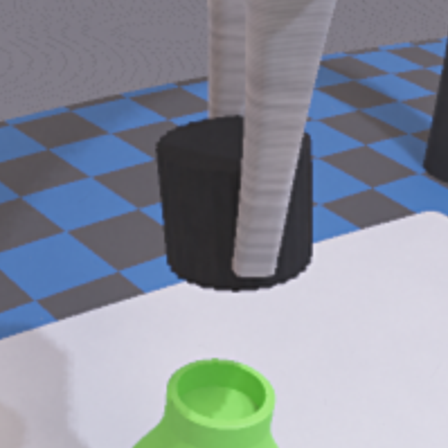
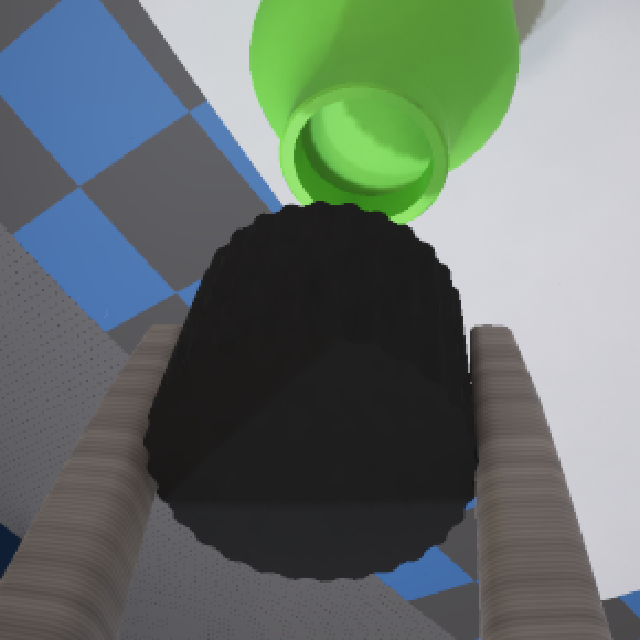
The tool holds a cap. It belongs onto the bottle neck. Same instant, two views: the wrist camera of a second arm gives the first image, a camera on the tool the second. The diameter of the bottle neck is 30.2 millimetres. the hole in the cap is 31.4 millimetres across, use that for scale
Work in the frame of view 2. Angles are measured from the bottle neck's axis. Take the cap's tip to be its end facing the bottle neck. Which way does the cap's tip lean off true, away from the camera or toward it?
Away
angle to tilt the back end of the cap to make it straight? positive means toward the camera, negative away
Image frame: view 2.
-8.6°
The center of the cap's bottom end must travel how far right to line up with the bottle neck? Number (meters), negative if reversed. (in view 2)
0.0004
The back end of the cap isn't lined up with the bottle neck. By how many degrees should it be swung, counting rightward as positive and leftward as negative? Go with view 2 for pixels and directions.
-1.6°
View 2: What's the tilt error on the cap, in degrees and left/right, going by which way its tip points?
1.6° left
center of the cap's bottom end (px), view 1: (239, 255)
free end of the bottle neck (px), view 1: (221, 390)
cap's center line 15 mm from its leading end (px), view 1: (236, 199)
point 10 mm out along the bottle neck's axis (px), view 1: (225, 361)
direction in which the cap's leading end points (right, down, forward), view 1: [0.11, 0.78, 0.62]
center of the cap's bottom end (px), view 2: (329, 322)
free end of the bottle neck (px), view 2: (363, 162)
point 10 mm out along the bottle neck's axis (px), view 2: (357, 192)
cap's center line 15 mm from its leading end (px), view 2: (320, 389)
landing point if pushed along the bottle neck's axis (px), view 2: (360, 162)
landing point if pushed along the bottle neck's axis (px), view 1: (221, 391)
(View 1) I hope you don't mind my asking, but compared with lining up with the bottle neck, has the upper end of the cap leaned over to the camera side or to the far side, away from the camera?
Far side
